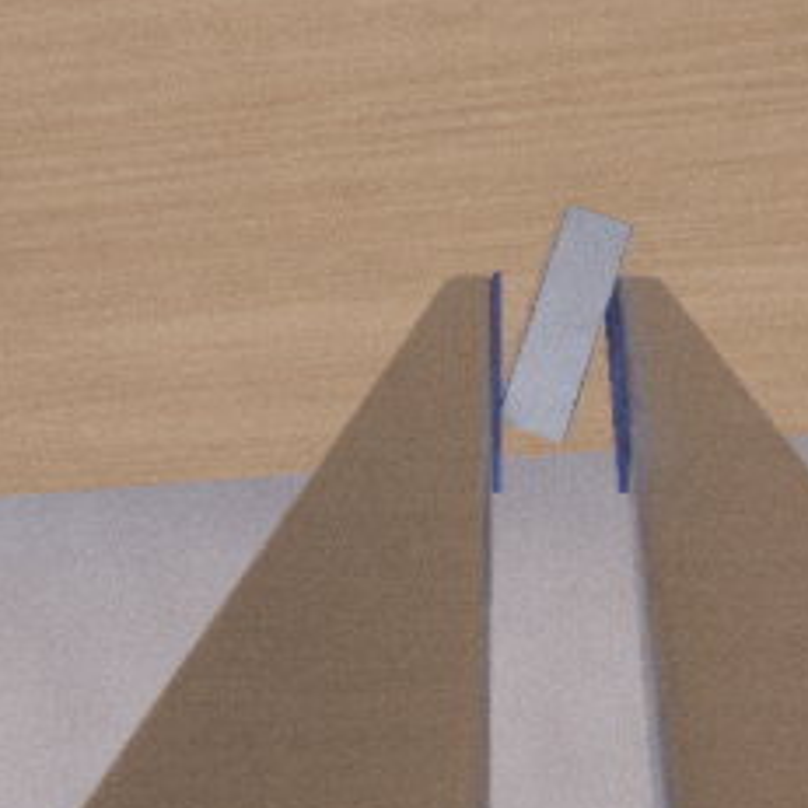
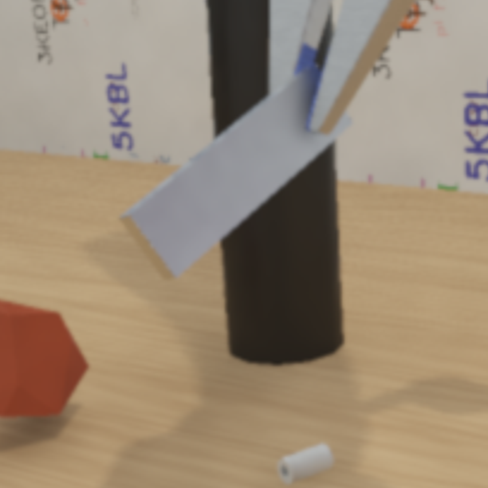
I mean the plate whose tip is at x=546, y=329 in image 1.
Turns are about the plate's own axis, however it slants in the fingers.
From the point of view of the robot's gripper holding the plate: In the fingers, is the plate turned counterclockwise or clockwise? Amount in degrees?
Clockwise, 19°

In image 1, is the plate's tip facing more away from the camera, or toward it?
Away

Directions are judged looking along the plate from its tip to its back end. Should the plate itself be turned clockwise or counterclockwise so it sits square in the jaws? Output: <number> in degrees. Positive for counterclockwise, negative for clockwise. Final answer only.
-19
